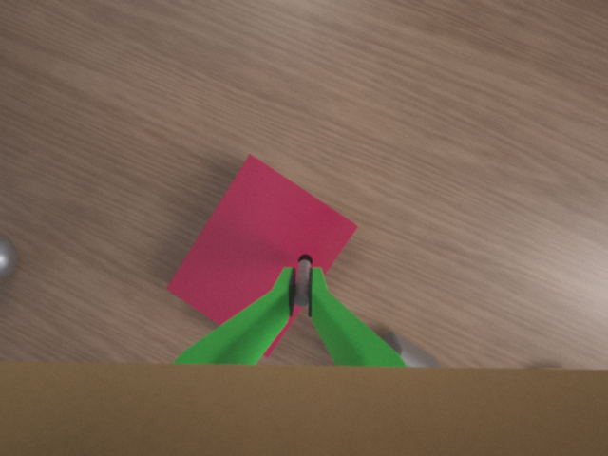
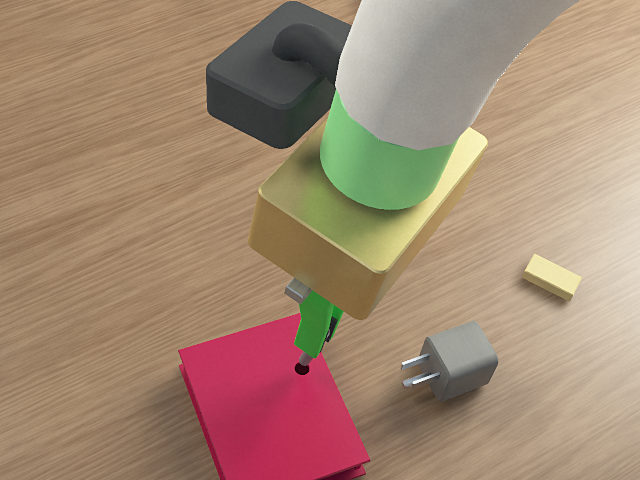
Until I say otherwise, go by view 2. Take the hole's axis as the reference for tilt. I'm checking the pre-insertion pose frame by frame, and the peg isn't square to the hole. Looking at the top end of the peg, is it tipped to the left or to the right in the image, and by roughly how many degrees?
To the right, about 11°
